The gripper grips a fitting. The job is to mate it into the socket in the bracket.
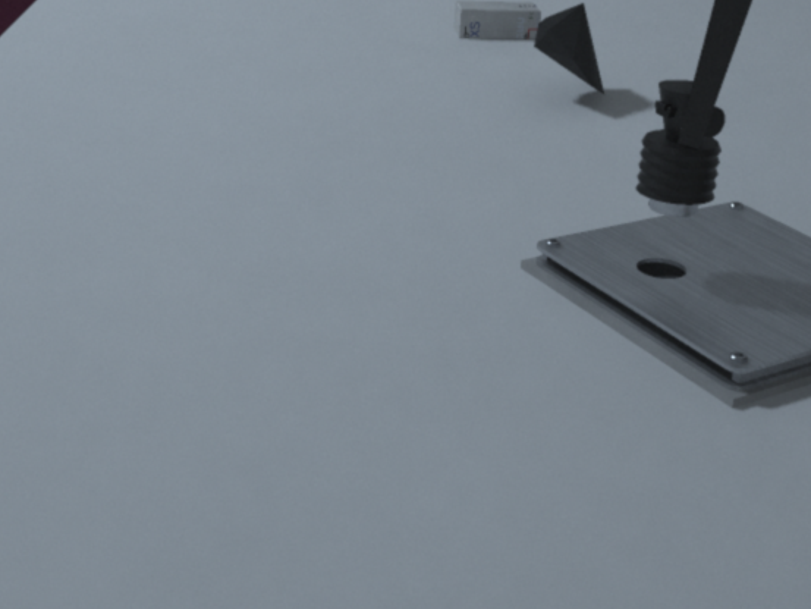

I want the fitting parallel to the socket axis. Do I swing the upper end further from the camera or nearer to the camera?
nearer
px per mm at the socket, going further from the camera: 1.1
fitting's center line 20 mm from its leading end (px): (680, 153)
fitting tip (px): (672, 209)
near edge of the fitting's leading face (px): (672, 216)
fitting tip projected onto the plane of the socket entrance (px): (664, 273)
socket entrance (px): (661, 268)
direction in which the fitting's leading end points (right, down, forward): [-0.07, 0.94, 0.33]
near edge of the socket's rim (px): (660, 278)
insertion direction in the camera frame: [-0.06, 0.93, 0.37]
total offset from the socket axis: 0.4 cm
